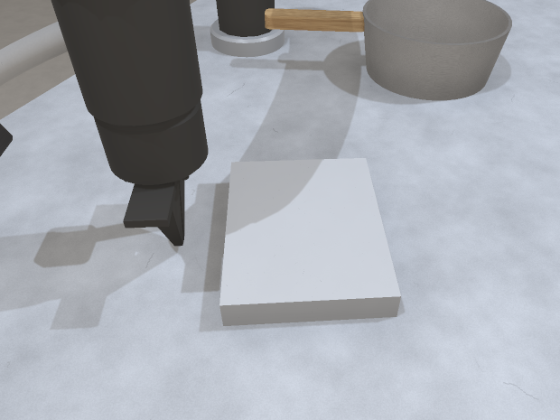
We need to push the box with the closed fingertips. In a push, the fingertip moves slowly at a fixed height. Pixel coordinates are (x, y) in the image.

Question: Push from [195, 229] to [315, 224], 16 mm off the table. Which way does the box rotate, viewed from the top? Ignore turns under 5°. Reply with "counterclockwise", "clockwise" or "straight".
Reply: straight
